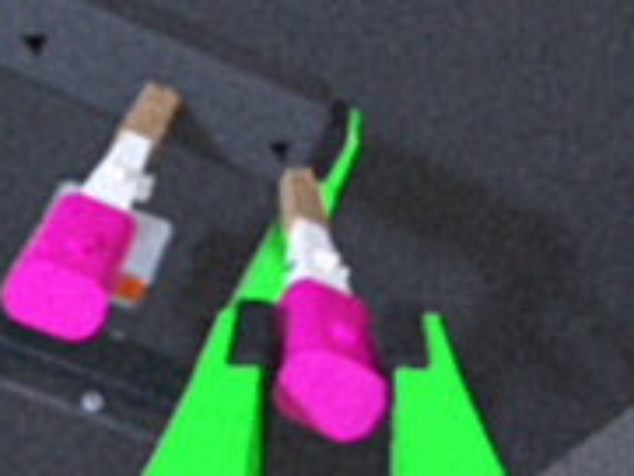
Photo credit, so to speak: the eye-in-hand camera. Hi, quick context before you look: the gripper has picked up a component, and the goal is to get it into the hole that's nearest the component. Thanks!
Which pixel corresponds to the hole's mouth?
(281,149)

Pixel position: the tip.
(298,175)

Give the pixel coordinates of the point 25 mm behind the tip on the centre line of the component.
(304,213)

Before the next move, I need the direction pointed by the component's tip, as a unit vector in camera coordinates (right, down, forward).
[-0.10, -0.24, 0.97]

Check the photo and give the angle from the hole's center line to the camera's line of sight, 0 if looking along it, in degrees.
22

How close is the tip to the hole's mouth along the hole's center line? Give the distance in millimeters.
10.4 mm

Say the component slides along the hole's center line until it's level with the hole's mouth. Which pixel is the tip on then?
(300,157)

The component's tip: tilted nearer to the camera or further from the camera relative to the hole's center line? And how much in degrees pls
7° further

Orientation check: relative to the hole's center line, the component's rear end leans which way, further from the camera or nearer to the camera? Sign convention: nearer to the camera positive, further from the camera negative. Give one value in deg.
7

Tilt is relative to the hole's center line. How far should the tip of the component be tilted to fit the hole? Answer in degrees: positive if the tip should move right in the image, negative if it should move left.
+4°

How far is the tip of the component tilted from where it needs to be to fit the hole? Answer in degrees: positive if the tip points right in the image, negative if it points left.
-4°

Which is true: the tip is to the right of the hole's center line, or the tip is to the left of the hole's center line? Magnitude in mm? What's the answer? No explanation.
4.5 mm right

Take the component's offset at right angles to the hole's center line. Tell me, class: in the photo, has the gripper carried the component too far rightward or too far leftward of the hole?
It has carried it too far rightward.

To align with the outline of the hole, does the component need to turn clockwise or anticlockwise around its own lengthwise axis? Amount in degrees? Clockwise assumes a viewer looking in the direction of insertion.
Can't tell exactly from this view: probably between 16° clockwise and 22° anticlockwise. I'd look again from closer, or from another side.

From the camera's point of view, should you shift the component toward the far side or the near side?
The near side

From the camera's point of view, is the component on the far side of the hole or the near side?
The far side
